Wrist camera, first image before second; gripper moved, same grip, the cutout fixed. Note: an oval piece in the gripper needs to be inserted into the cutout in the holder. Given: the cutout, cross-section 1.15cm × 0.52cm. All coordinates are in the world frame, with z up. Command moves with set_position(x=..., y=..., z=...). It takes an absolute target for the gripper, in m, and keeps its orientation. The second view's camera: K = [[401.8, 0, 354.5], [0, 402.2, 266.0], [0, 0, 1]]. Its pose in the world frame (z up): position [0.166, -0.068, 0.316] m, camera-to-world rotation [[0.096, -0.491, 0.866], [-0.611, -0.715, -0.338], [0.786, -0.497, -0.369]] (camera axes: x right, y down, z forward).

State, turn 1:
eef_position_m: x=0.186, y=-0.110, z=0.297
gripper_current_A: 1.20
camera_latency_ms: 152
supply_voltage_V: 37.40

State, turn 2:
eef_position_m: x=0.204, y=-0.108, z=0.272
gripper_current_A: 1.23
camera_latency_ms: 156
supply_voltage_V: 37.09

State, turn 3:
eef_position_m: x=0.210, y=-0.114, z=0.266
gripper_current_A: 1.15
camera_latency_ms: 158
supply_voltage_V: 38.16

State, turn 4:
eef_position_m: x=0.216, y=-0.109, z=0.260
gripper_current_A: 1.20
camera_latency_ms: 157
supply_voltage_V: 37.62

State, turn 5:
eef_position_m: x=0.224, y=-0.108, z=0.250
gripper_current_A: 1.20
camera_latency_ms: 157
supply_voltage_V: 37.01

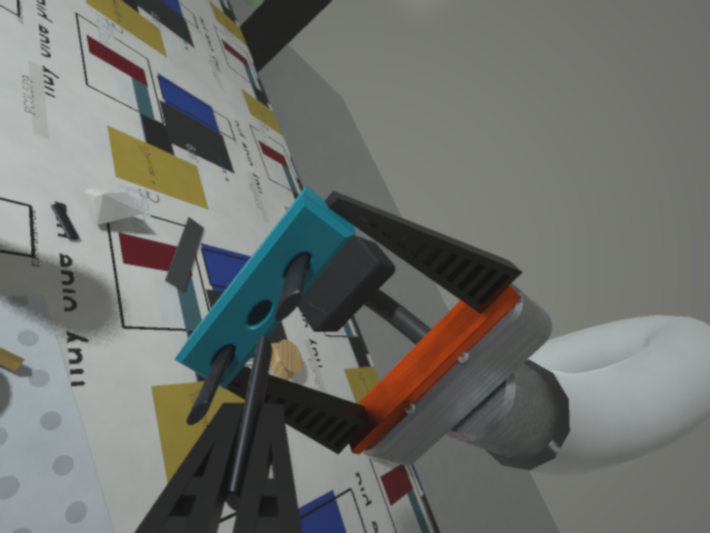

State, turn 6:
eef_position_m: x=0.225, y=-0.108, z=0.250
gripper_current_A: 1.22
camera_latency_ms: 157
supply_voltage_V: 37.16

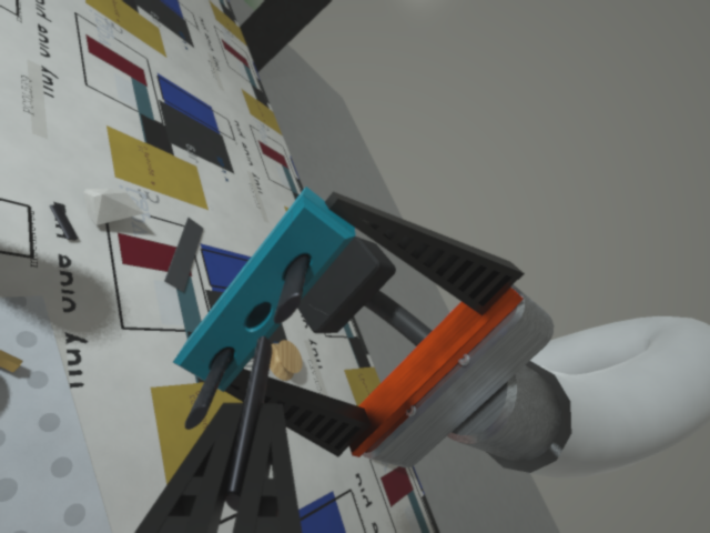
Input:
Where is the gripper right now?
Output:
x=0.225, y=-0.108, z=0.250
